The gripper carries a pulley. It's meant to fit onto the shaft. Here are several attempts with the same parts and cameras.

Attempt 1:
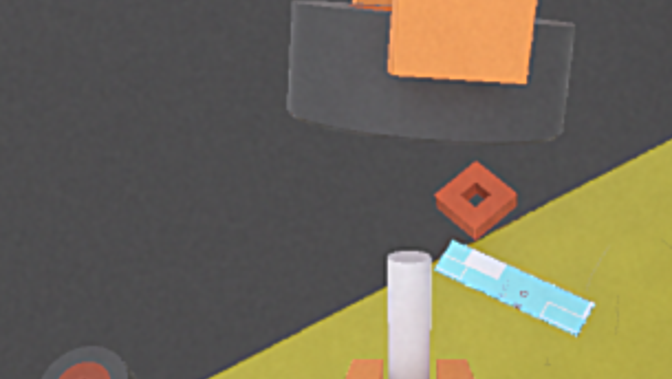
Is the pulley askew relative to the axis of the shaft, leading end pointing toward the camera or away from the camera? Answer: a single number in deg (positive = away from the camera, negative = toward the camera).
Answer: 0
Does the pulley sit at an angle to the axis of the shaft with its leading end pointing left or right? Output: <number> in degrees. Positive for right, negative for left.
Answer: -5
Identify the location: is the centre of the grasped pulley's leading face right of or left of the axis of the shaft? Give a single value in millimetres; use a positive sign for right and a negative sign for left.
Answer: 2.9
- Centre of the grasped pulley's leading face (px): [424, 121]
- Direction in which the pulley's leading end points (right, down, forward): [-0.08, 0.96, 0.26]

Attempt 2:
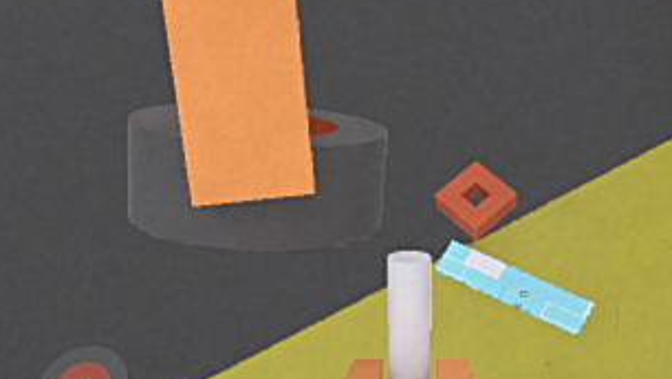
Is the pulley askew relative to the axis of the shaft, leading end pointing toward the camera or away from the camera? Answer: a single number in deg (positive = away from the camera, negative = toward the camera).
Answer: 1
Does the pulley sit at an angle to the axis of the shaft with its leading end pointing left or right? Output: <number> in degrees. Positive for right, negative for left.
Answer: -5
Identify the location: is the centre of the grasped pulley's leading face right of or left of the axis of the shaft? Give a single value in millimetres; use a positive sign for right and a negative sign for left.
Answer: -28.1
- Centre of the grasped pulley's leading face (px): [256, 218]
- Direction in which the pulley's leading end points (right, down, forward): [-0.08, 0.96, 0.27]

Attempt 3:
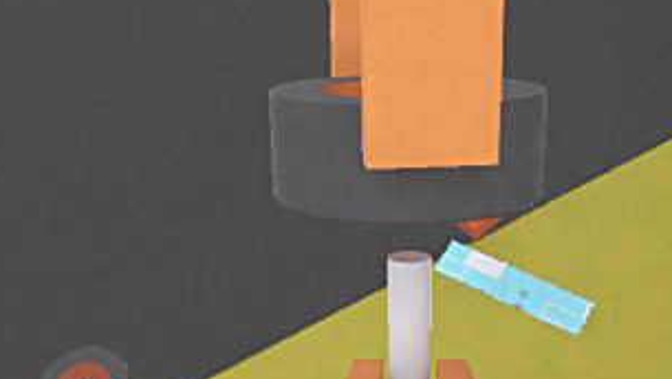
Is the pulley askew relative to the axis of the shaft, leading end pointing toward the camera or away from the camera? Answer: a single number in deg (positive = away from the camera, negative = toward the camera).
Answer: 0
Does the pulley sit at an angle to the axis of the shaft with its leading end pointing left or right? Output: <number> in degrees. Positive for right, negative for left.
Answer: 0
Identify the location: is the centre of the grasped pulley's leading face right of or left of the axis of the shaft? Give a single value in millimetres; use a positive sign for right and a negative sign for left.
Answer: 0.0
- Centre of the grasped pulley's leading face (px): [408, 193]
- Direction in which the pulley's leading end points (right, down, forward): [0.00, 0.96, 0.27]

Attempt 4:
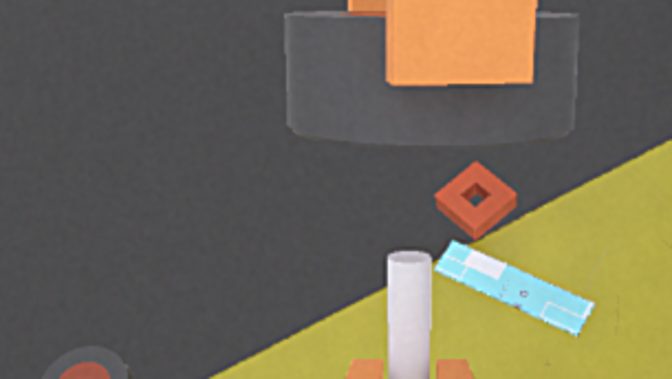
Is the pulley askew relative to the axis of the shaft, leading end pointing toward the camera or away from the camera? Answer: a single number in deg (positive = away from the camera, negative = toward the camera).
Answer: 0
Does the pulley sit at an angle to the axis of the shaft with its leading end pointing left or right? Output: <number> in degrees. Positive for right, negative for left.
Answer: 0
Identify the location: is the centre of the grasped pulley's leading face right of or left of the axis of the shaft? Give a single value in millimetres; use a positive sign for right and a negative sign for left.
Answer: 3.8
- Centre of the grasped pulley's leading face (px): [430, 127]
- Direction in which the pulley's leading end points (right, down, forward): [0.00, 0.97, 0.26]

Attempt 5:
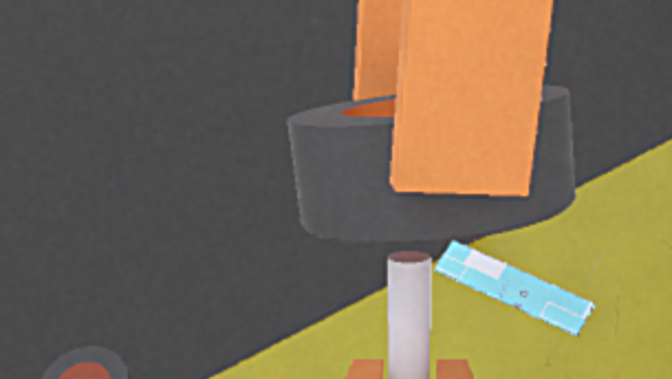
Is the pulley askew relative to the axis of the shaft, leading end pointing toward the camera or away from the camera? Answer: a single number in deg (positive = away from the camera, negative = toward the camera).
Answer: -1
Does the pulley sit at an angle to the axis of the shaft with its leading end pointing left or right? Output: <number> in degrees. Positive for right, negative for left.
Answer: 6
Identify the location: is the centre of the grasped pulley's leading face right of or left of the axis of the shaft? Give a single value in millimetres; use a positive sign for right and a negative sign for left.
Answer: 5.2
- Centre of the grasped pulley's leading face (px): [438, 210]
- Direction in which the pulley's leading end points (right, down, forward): [0.10, 0.96, 0.24]

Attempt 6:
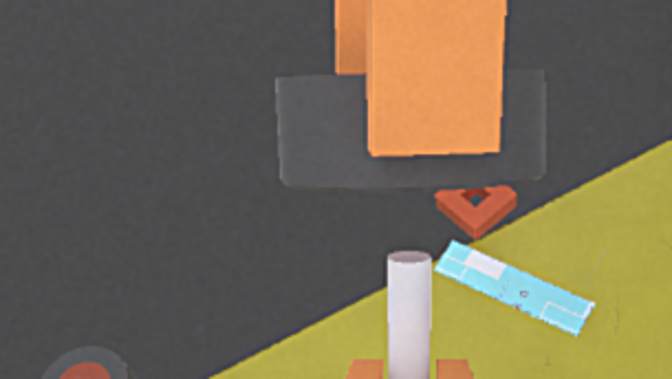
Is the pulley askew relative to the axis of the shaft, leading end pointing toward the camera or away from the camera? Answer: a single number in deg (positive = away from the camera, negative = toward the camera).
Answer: -7
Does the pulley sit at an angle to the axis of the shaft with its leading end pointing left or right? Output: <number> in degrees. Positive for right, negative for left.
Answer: 1
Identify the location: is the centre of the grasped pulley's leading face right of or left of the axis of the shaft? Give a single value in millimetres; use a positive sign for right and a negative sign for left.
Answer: 0.8
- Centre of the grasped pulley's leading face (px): [413, 179]
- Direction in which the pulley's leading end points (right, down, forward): [0.03, 0.99, 0.16]

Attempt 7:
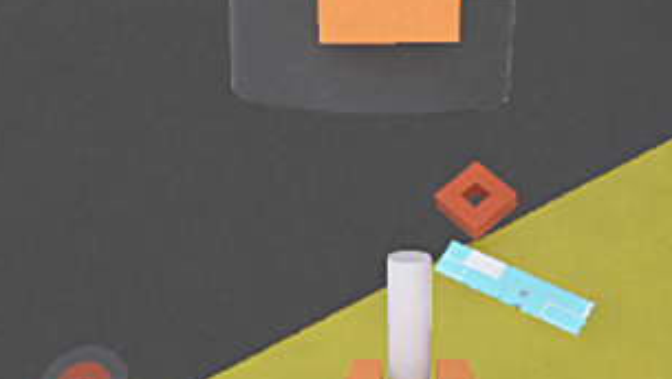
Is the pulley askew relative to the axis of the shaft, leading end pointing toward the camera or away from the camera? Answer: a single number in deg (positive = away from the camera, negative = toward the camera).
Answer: 2
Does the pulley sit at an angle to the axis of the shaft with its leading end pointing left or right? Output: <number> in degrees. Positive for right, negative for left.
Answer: -2
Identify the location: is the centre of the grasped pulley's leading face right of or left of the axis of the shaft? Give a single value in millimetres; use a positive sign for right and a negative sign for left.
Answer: -6.4
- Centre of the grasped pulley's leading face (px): [371, 93]
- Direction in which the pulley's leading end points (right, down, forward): [-0.04, 0.95, 0.31]

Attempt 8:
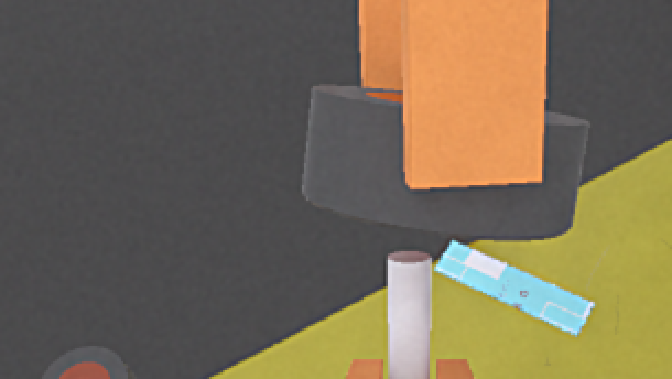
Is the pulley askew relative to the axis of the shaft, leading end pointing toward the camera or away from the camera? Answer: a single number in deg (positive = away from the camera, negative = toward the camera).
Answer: -3
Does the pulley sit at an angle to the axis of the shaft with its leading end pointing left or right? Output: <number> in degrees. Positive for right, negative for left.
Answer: -7
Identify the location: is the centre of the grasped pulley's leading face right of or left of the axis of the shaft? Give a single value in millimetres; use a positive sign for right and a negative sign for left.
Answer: 4.9
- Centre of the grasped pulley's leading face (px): [436, 209]
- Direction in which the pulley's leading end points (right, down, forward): [-0.12, 0.97, 0.21]
